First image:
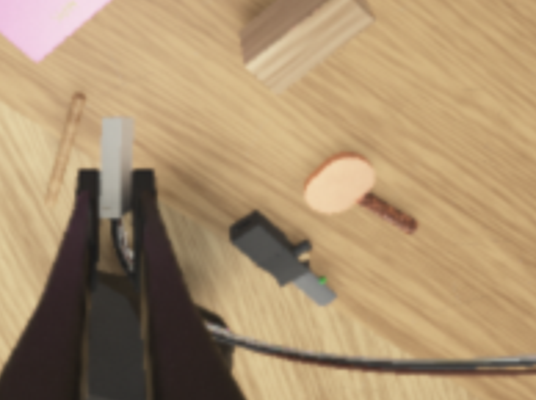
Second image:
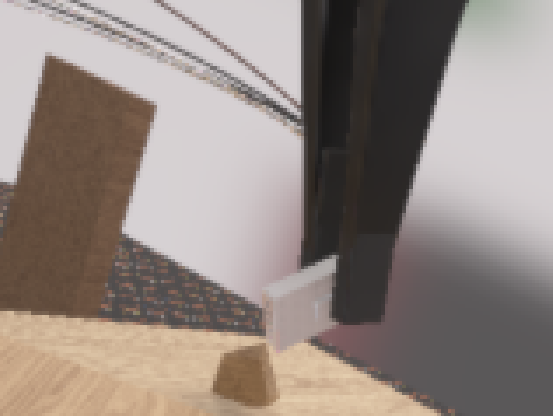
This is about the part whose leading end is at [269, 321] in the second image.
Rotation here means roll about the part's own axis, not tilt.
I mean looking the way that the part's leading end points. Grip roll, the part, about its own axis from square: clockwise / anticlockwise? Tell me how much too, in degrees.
anticlockwise, 12.7°
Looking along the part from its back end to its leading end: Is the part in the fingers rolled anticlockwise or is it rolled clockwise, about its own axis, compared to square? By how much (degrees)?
anticlockwise, 12.7°
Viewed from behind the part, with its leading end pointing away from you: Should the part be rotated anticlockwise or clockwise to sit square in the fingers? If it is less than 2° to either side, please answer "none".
clockwise
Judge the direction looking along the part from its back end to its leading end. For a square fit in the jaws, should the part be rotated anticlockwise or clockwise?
clockwise
